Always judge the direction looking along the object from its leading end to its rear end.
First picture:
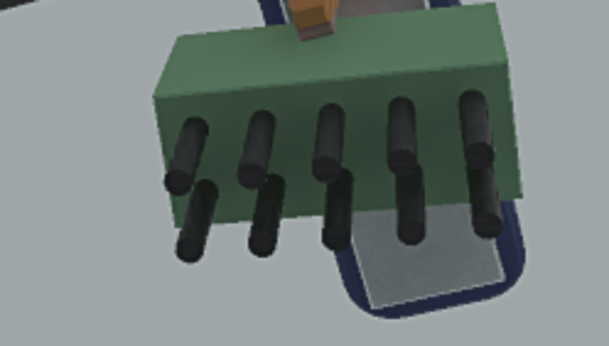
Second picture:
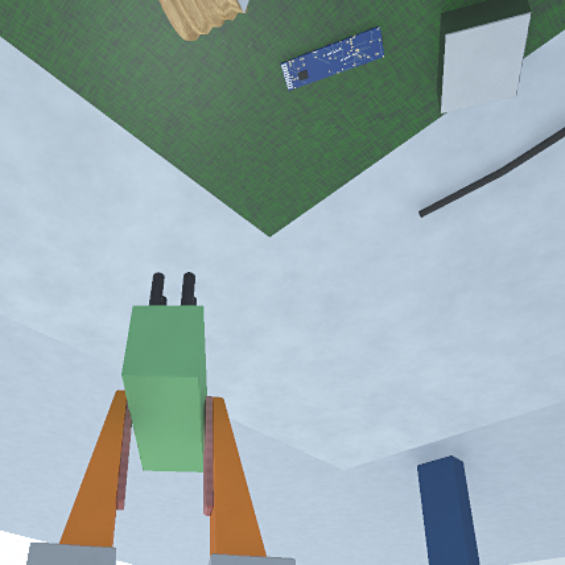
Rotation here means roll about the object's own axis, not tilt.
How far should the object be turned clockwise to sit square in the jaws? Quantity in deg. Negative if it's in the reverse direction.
-8
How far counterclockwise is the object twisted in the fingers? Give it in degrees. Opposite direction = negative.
-8
